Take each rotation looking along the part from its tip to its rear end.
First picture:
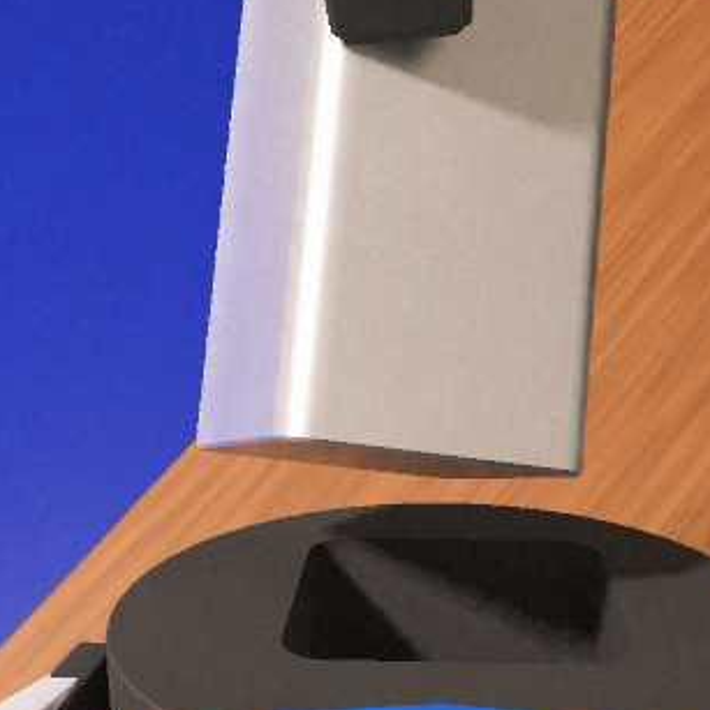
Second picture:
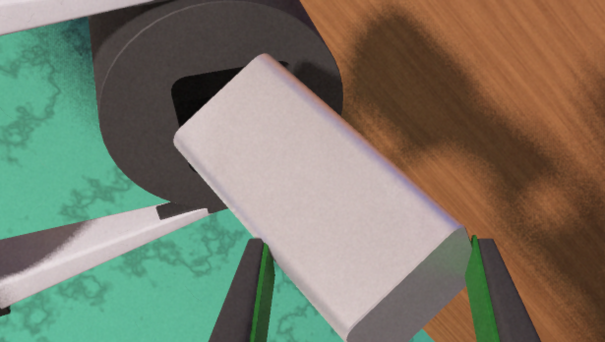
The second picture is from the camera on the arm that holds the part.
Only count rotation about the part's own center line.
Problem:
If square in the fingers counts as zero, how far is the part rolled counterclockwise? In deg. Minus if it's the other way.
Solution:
-22
